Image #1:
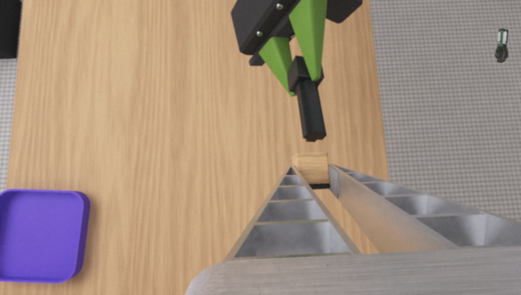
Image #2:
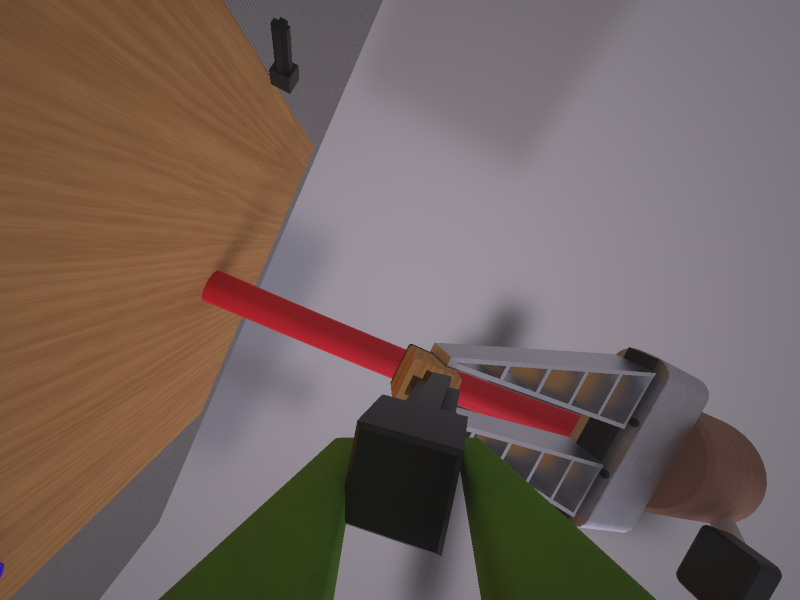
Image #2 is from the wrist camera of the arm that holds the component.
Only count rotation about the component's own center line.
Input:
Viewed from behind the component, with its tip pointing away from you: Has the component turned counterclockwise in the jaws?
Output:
no
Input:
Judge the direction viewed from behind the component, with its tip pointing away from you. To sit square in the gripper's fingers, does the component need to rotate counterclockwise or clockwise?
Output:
counterclockwise
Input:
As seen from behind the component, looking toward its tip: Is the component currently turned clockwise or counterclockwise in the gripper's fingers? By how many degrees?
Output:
11 deg clockwise
